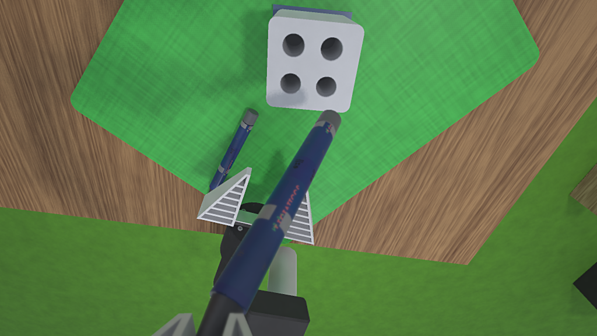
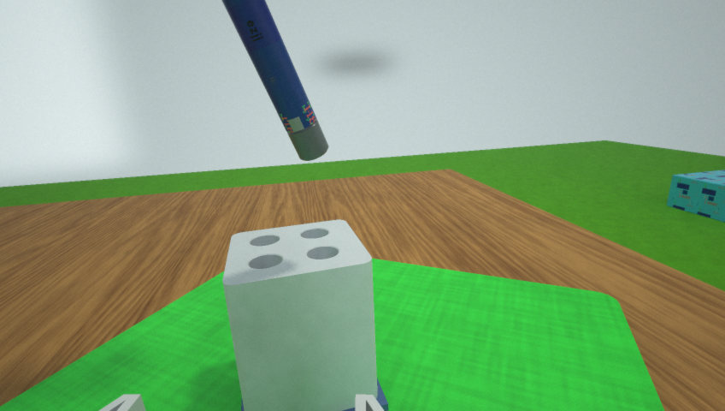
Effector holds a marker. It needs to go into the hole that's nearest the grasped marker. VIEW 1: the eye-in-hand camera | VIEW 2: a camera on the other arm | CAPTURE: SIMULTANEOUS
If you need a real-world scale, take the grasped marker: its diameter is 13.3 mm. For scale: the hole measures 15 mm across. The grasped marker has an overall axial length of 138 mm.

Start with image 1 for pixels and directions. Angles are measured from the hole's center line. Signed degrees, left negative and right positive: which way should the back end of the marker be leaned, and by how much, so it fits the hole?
+24°
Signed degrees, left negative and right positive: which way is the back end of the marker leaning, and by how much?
-24°
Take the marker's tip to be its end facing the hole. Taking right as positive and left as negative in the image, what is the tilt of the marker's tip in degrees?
24°
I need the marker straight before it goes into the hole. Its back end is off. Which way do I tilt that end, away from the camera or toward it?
Toward the camera.
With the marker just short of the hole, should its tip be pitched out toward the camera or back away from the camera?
Back away from the camera
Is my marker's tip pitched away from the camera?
No.
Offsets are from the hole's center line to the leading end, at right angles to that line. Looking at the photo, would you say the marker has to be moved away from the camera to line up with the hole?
No
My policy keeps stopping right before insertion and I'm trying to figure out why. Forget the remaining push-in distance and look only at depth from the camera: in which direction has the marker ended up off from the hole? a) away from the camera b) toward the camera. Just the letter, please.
a
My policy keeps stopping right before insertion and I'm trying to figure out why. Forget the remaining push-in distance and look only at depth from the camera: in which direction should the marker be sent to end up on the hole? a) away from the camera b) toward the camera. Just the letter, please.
b
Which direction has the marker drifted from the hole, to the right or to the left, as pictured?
It has drifted to the left.
